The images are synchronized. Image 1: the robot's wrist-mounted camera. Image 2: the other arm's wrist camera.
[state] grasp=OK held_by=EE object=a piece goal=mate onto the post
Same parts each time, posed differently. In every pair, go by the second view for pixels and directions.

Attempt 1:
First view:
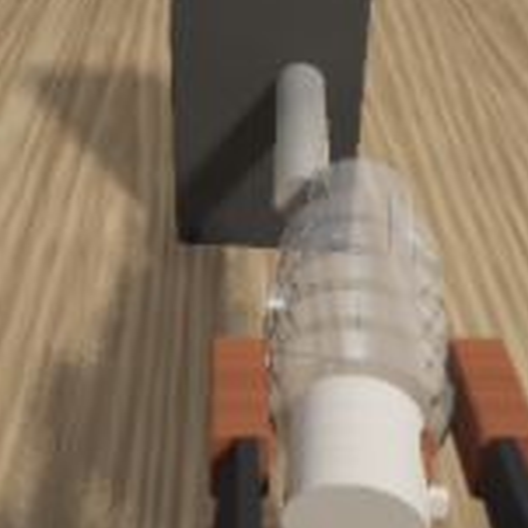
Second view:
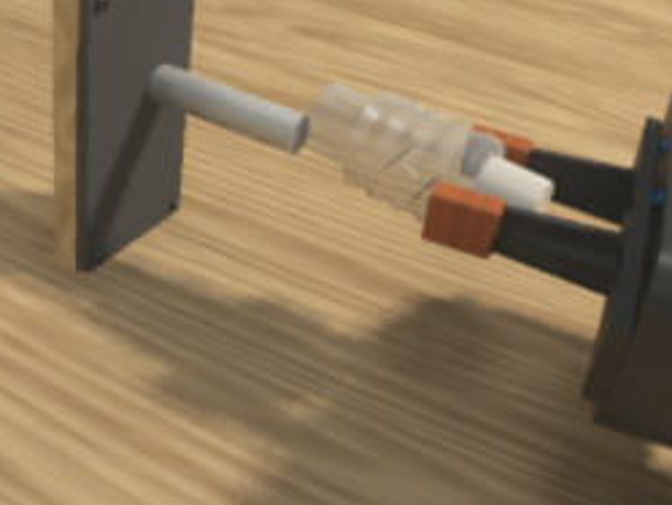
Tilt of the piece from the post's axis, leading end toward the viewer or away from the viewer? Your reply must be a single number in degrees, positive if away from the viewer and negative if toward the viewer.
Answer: +3

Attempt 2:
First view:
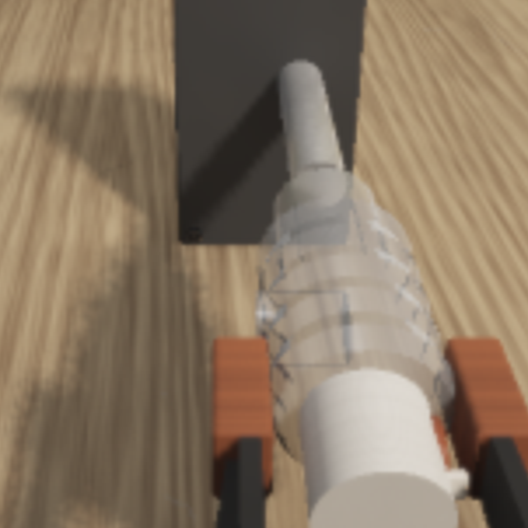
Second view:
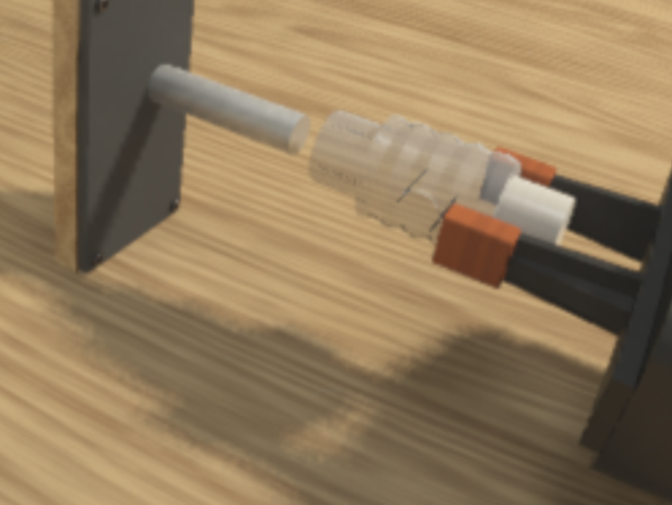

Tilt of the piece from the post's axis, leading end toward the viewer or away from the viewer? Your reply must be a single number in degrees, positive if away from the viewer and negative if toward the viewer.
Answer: 0

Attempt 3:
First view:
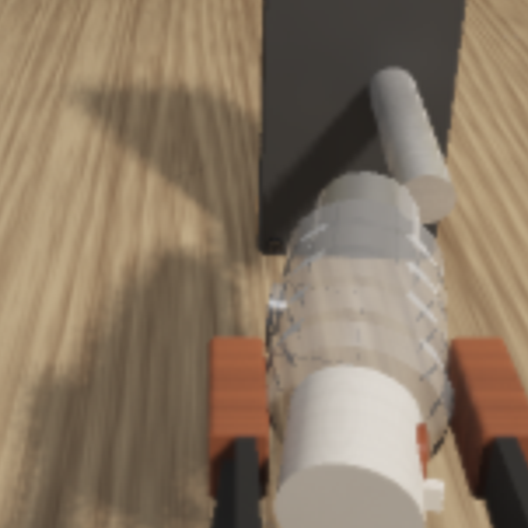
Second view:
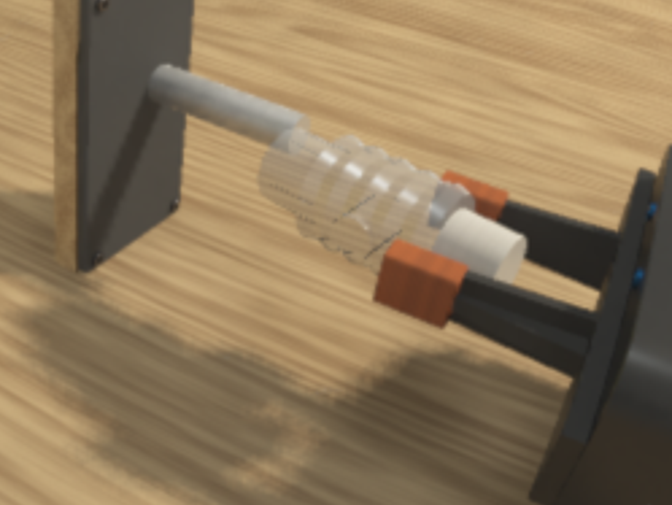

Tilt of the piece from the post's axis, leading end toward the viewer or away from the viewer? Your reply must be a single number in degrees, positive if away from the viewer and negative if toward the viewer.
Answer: +8
